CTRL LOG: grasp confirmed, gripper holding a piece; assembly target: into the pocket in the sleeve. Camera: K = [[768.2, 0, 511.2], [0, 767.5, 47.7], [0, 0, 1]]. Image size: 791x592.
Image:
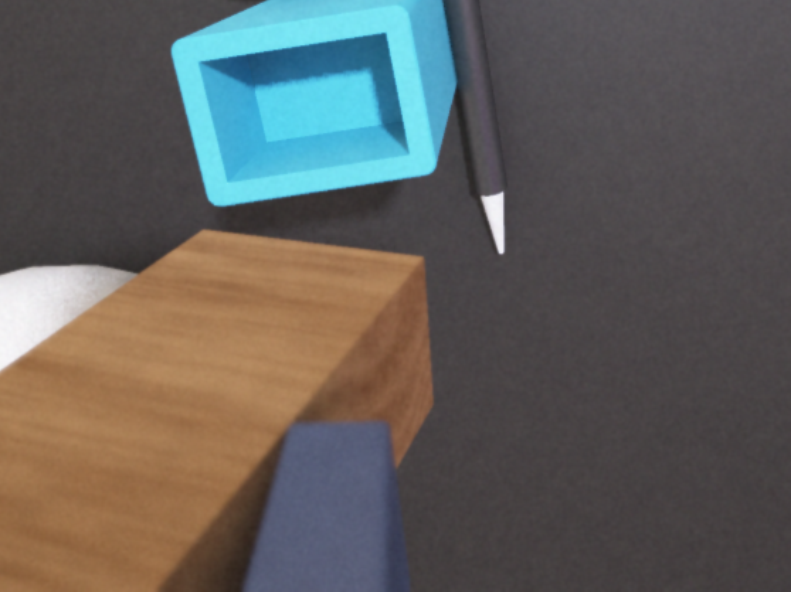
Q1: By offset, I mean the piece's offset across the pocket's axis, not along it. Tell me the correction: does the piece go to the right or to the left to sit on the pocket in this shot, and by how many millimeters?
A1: To the left, 12 millimeters
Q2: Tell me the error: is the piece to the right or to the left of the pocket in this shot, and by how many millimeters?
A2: To the right, 12 millimeters
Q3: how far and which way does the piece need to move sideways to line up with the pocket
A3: 12 mm left
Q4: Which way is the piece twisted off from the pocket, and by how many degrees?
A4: Clockwise, 8°
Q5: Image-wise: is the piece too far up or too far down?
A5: Too far down
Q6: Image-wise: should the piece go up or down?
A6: Up
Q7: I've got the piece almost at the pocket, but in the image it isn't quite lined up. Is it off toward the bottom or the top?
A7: bottom
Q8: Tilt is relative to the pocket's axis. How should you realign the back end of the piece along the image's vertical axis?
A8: Tilt it up
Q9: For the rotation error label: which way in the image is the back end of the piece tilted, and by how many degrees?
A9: Left, 17°
